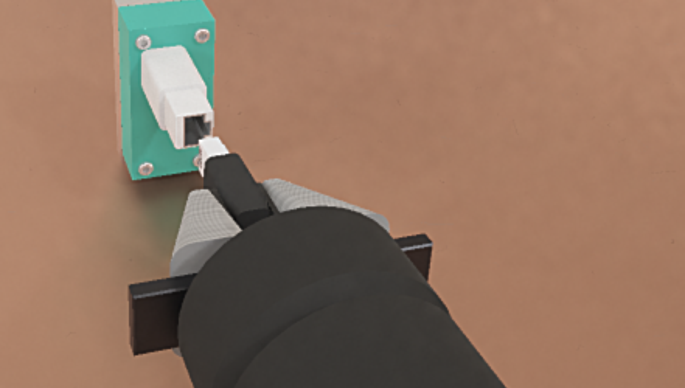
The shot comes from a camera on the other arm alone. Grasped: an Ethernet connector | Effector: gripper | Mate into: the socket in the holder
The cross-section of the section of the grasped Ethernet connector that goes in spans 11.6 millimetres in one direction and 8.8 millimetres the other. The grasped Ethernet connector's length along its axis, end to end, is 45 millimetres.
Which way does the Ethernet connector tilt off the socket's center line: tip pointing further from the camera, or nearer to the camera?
Further
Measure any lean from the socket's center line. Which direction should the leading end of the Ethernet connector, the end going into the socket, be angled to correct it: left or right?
right
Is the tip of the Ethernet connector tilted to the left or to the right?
The tip is tilted to the left.
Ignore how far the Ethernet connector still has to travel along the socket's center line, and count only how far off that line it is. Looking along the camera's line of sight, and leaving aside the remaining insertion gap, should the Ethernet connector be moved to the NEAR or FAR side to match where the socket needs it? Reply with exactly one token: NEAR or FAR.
FAR
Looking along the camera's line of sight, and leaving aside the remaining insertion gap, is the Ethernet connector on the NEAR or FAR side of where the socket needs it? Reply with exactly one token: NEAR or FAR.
NEAR
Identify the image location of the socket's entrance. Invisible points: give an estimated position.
(194, 130)
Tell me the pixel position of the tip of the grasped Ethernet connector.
(207, 152)
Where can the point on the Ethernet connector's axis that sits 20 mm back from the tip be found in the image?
(226, 184)
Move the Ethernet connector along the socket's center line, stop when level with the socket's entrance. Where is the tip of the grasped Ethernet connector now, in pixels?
(194, 125)
